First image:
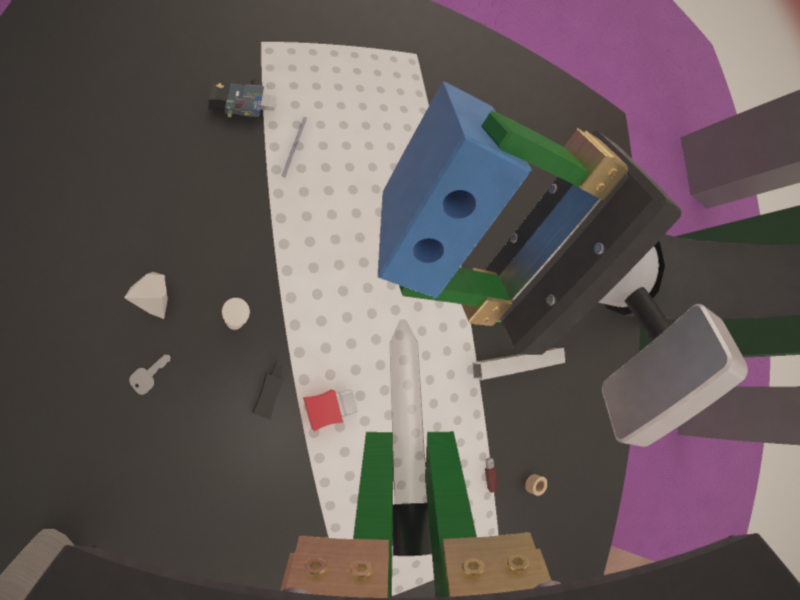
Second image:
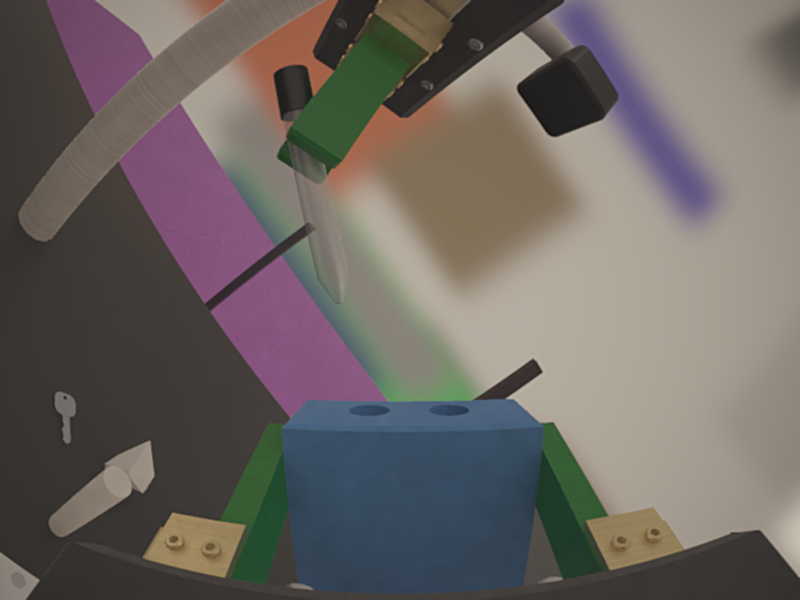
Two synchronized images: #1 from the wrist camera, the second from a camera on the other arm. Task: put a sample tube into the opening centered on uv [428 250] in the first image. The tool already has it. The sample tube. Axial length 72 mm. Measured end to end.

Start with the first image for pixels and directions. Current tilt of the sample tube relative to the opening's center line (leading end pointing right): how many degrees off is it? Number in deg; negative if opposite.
-1.0

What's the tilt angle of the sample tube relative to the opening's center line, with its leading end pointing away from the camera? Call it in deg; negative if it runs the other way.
-14.7

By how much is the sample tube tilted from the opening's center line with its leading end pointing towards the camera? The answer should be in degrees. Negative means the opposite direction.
14.7

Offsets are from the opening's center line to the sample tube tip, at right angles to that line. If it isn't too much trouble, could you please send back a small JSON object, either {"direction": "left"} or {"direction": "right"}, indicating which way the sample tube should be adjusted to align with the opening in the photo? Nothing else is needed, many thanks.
{"direction": "right"}

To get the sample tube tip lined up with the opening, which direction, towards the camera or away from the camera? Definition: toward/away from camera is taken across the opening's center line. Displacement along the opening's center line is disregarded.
Towards

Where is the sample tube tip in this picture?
[402, 320]

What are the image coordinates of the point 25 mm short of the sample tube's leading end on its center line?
[406, 394]

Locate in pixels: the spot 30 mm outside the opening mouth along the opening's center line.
[433, 309]

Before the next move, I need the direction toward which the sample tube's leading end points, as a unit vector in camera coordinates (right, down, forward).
[-0.04, -0.87, 0.50]

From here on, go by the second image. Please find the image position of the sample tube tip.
[339, 303]

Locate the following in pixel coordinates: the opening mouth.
[369, 410]

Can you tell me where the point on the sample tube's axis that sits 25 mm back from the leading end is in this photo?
[320, 219]

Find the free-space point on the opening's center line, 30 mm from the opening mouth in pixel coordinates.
[368, 303]

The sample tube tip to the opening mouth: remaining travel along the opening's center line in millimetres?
30.0 mm

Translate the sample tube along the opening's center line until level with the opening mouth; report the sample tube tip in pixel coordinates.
[340, 403]

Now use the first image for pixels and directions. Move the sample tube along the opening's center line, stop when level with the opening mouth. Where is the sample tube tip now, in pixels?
[402, 261]

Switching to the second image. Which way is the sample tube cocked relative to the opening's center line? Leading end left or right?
Right

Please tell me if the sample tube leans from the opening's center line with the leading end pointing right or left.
Right
